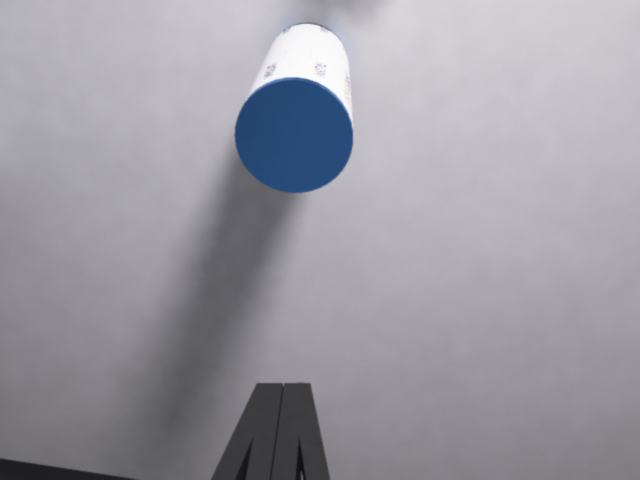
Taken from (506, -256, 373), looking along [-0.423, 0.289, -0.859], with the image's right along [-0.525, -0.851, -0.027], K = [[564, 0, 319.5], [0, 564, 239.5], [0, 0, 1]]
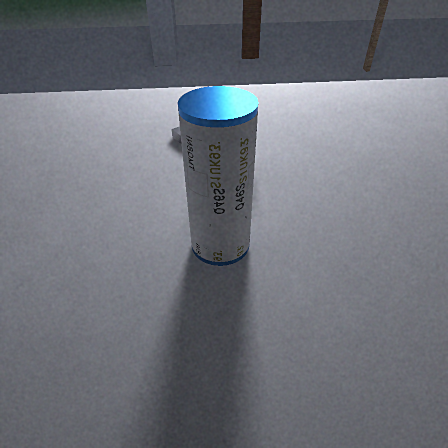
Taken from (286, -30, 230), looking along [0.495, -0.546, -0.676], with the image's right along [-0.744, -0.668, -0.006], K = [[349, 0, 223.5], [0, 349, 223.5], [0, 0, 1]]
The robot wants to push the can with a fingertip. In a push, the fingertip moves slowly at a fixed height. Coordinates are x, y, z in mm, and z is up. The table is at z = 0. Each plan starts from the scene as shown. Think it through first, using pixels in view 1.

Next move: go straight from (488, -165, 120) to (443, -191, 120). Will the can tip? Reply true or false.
Center of mass: (302, 95)
Path: (181, 68) to (286, 123)
The push is 120 mm up, and the edge of the base is 26 mm past the center of mass.
Tipping takes table friction over about 0.2, and most tables have more.
Answer: true

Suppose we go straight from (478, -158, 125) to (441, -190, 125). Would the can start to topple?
Center of mass: (302, 95)
Path: (182, 99) to (286, 130)
The push is 125 mm up, and the edge of the base is 26 mm past the center of mass.
Tipping takes table friction over about 0.2, and most tables have more.
Answer: Yes.
